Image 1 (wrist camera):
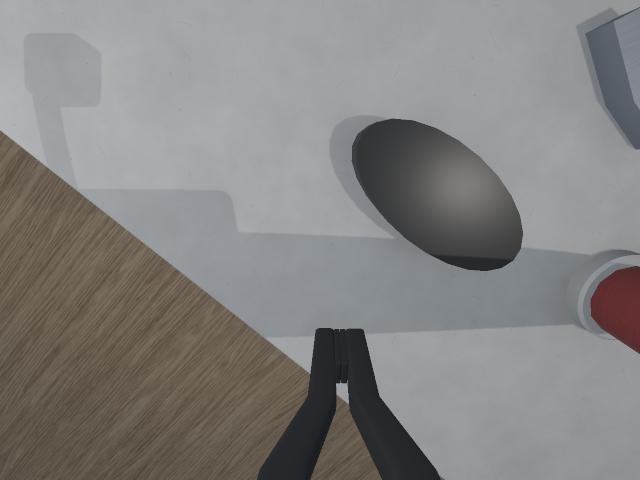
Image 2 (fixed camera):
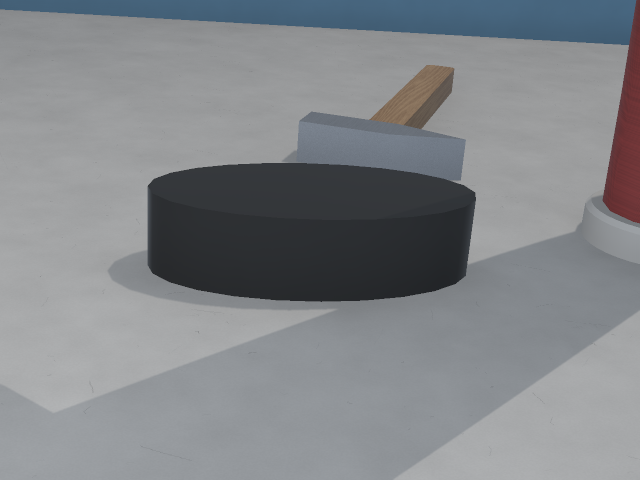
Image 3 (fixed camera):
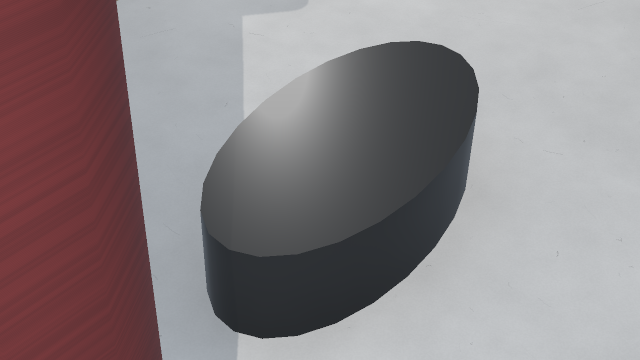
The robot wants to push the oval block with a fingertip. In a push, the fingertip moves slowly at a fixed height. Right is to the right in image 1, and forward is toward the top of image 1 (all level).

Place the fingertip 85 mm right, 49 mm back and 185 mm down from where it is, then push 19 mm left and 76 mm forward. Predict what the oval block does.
It slides, and turns clockwise by about 20° (seen from above).
